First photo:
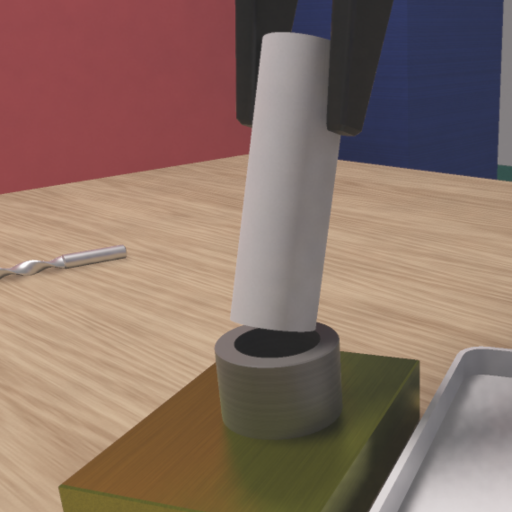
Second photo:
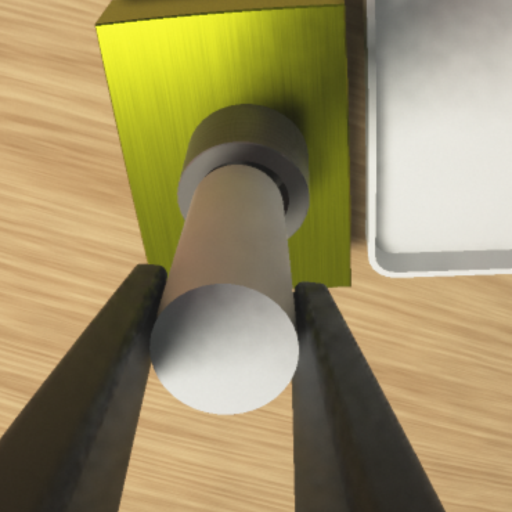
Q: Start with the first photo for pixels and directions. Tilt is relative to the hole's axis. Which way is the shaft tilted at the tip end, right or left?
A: Left

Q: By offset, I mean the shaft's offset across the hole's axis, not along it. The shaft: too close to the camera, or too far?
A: Too far

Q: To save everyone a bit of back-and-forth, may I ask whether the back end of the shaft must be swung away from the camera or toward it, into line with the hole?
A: Toward

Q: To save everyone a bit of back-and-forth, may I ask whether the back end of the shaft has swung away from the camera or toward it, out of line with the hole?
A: Away

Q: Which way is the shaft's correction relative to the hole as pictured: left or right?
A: Right

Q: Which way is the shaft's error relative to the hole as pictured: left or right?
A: Left
